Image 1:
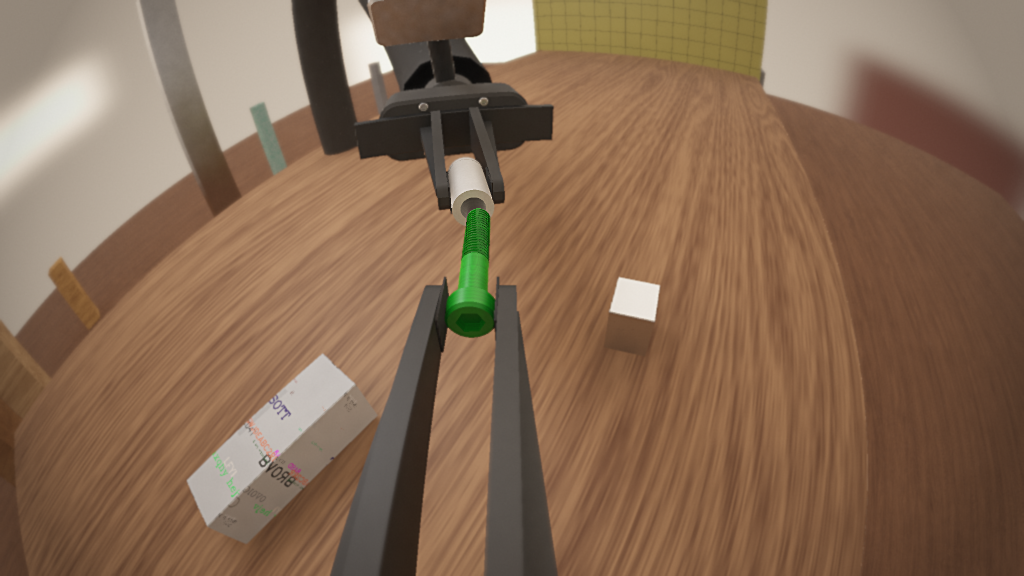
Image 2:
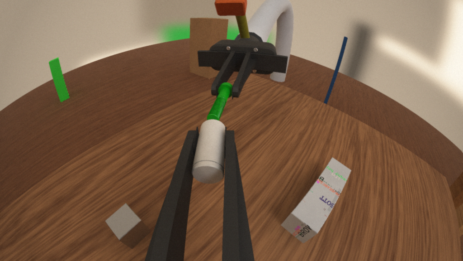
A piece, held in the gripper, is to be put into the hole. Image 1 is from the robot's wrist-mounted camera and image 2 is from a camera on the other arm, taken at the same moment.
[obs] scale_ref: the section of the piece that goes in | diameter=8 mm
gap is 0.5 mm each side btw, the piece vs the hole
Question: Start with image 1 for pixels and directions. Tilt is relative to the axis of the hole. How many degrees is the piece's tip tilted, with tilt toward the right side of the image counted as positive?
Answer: 10°

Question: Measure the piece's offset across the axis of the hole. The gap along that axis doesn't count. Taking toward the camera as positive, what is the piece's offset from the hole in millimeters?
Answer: 0.8 mm

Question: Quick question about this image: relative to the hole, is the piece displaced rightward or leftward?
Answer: It's displaced rightward.

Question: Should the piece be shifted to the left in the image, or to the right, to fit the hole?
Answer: It should be shifted to the left.
